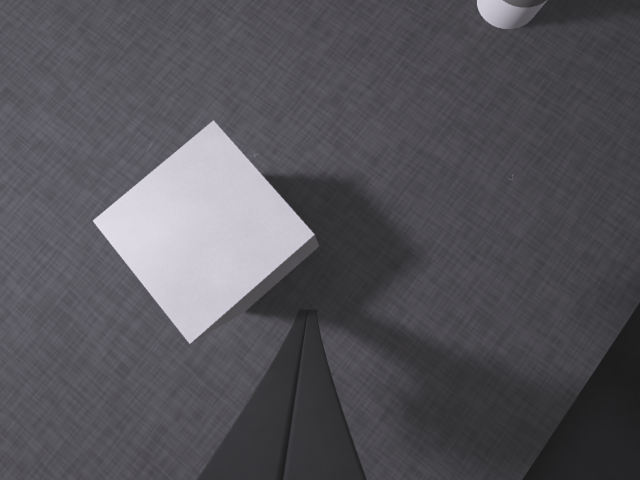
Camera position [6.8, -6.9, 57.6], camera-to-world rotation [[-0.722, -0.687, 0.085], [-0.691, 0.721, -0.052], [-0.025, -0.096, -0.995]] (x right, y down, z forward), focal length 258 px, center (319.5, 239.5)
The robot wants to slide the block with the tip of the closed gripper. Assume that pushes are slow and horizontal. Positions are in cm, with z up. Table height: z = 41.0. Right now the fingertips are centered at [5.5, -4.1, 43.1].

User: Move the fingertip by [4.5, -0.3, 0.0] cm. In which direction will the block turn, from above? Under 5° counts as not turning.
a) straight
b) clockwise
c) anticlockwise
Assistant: a
